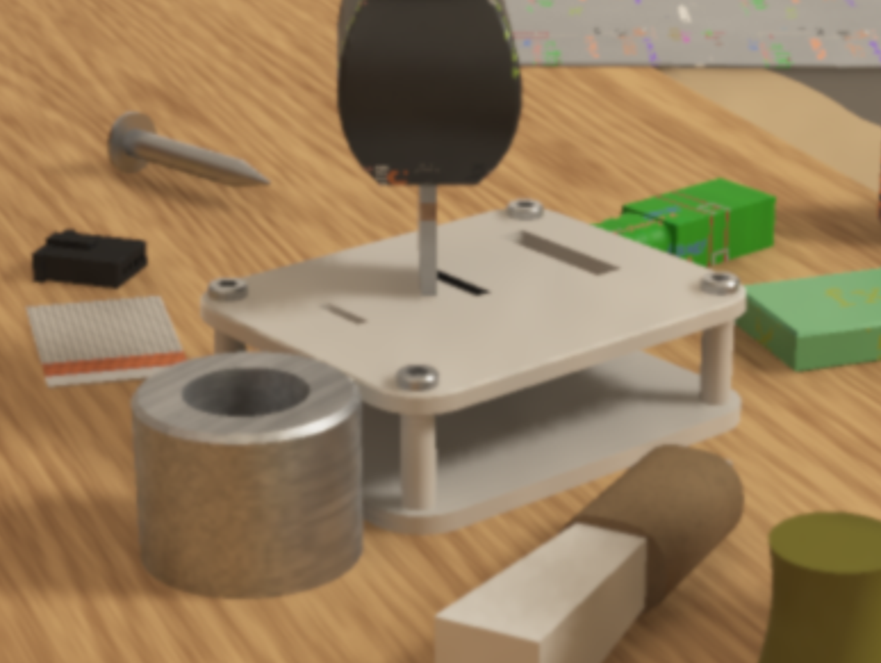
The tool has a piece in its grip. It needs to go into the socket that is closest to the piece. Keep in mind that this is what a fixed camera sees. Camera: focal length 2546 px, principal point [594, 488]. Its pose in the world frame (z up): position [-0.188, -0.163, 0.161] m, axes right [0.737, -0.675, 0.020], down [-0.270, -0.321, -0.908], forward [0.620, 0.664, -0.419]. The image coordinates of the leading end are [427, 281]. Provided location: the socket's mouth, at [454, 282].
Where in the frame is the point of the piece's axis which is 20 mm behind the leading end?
[427, 158]
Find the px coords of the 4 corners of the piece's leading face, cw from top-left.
[418, 267], [434, 266], [437, 295], [421, 295]
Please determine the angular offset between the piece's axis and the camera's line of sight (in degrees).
70°
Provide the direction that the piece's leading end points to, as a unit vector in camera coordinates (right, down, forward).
[-0.02, 0.91, 0.42]
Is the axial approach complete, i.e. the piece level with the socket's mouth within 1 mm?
Yes
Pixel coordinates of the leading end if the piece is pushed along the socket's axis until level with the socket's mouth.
[427, 283]
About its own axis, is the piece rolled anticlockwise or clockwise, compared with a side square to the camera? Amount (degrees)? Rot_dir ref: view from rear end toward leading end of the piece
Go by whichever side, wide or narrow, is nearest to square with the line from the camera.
Anticlockwise, 2°
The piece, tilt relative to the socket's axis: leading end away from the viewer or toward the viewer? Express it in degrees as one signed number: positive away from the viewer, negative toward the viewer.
0
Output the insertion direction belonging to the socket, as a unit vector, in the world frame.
[0.00, 0.00, -1.00]
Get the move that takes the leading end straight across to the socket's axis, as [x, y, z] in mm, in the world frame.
[3.8, -2.1, 0.0]
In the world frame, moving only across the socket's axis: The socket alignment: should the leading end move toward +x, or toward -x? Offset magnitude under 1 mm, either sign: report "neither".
+x
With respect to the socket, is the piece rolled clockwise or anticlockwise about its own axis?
Clockwise
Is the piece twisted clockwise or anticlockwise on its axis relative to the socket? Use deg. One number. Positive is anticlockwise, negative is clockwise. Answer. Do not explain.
-37
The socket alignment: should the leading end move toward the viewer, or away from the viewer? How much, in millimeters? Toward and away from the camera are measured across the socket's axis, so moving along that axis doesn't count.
Away, 1 mm
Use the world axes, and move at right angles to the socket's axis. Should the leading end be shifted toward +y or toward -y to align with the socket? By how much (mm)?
-y, 2 mm
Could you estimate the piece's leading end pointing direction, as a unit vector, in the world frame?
[0.00, 0.00, -1.00]
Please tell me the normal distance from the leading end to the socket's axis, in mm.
4 mm
